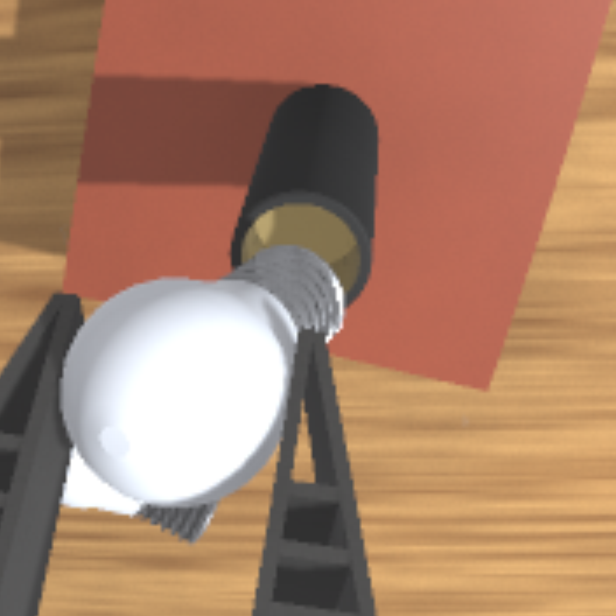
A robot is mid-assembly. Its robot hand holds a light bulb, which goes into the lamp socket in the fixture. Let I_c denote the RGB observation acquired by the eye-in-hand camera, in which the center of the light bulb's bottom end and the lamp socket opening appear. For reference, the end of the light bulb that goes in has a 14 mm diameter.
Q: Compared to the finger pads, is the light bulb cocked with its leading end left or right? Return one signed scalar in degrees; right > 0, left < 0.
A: 20

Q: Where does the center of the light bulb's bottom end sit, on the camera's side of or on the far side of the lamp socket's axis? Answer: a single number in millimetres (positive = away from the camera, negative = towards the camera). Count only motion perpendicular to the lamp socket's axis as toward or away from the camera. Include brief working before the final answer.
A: Leading end at (294, 296), lamp socket at (300, 259)
Gap along the axis ≈ 7.5 mm
Pushed straight in, it lands at (299, 270)
Its miss has a component of 11.5 px away from the camera
Scale that way ≈ 7.19 px/mm
Offset = 11.5 / 7.19 = 1.6 mm
=> 1.6

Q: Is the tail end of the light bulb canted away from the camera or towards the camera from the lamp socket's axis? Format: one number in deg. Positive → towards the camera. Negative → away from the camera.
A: 1

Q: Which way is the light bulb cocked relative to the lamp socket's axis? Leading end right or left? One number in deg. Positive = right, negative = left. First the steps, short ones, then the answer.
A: Leading end at (294, 296)
30 mm back along its center line: (170, 397)
If it were straight, that would be at (268, 430)
The difference has a component of 103.4 px left
At about 10.06 px/mm, that's 103.4 / 10.06 = 10.3 mm
Its tail end leans asin(10.3 / 30) = 20° that way, so its leading end points right
=> 20

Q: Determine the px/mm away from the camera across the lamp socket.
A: 7.2
